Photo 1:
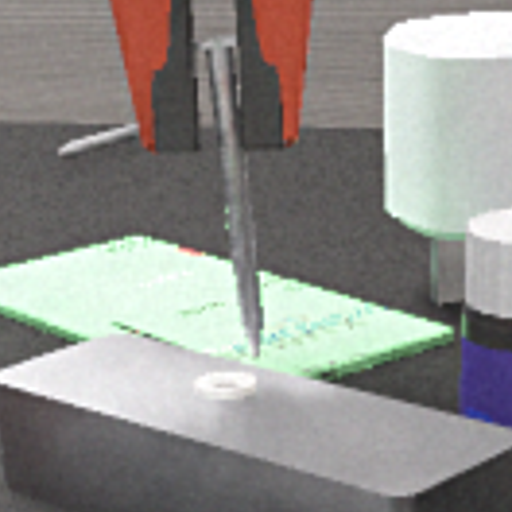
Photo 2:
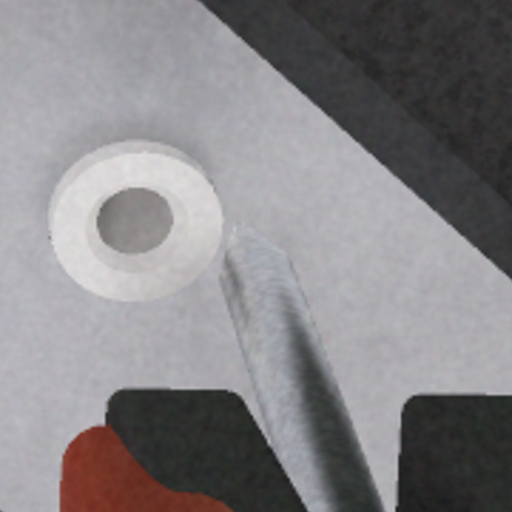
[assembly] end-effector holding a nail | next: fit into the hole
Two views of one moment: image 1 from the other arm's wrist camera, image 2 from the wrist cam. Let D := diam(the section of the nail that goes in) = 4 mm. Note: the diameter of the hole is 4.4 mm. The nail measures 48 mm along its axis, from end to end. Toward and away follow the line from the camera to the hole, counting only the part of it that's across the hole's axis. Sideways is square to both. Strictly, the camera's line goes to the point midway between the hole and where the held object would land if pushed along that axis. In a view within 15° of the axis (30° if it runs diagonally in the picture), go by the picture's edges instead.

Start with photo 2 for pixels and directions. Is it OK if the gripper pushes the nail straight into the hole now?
No. Tilt the nail's rear end 5° further from the camera, pivoting on its tip. Move the nail 5.4 mm to the left. Then push it straight in.
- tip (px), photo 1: (256, 359)
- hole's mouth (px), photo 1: (225, 381)
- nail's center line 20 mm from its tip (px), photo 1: (241, 231)
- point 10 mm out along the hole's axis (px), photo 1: (221, 319)
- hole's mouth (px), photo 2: (137, 227)
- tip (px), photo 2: (239, 226)
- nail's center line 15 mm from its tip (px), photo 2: (285, 356)
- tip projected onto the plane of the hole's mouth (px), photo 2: (229, 201)
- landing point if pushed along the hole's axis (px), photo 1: (257, 376)
